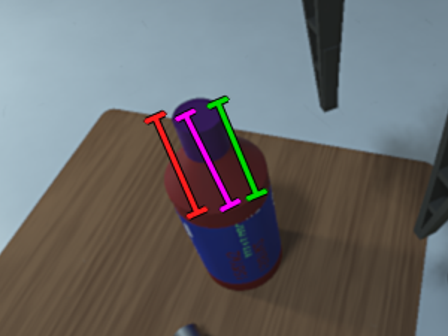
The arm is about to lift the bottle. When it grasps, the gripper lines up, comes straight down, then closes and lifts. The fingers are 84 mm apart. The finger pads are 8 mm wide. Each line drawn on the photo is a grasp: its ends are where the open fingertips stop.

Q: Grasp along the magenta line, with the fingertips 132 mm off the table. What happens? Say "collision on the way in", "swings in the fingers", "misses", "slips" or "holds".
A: holds
